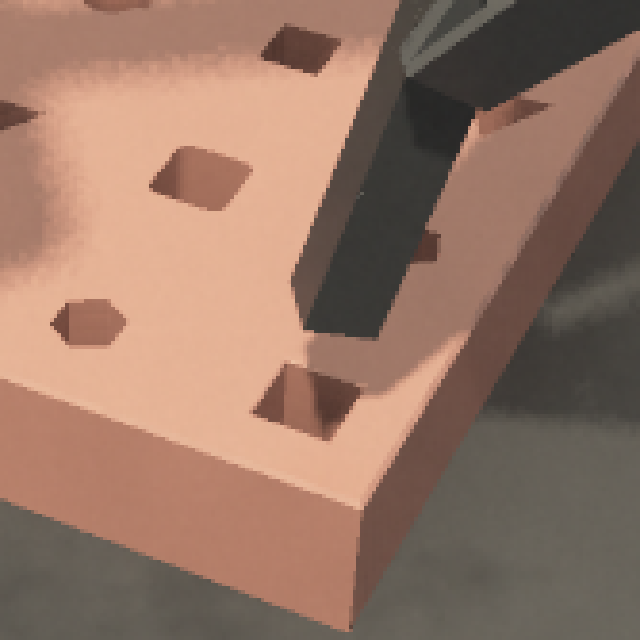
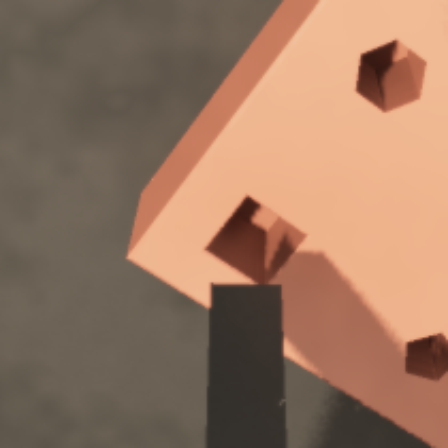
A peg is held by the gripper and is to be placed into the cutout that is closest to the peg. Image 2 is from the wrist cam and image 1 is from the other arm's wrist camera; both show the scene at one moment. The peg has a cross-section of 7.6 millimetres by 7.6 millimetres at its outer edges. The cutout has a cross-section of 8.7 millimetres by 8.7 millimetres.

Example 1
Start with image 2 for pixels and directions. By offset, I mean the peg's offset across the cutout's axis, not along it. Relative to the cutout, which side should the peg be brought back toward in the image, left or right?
Right
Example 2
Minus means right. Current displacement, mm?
1.0 mm
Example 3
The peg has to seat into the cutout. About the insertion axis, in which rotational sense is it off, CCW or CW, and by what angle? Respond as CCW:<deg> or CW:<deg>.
CCW:33
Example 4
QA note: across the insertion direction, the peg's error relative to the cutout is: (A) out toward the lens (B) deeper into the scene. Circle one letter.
B
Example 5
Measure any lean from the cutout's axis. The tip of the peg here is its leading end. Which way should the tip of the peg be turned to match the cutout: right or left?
Right
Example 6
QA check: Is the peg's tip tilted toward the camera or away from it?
The tip is tilted 15° toward the camera.
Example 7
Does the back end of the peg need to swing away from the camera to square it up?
No
